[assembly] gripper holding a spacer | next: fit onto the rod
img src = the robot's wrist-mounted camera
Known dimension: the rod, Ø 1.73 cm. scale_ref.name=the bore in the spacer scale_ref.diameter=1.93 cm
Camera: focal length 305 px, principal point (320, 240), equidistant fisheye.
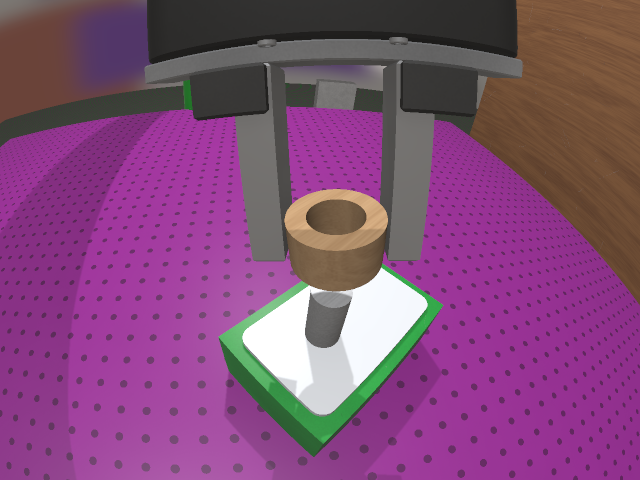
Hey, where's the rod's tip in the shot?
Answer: (332, 290)
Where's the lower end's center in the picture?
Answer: (336, 256)
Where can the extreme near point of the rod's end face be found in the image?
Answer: (328, 307)
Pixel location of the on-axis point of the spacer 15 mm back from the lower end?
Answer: (336, 222)
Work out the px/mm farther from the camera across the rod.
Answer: 1.9
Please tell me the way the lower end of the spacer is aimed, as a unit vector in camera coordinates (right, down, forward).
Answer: [0.04, 0.76, 0.65]
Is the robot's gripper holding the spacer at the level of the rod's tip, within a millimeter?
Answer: no
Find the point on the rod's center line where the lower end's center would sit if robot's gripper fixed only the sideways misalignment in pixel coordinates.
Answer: (340, 254)
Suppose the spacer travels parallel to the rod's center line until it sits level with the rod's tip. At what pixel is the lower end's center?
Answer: (328, 293)
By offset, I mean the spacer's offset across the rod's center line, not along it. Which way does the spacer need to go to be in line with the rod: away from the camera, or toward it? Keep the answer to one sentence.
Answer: It needs to go away from the camera.
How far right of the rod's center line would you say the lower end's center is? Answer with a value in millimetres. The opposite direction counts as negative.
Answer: -1.1
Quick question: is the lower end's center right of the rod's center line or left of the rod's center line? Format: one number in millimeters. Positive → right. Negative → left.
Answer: -1.1
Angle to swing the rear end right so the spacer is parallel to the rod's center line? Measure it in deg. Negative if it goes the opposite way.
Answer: 9
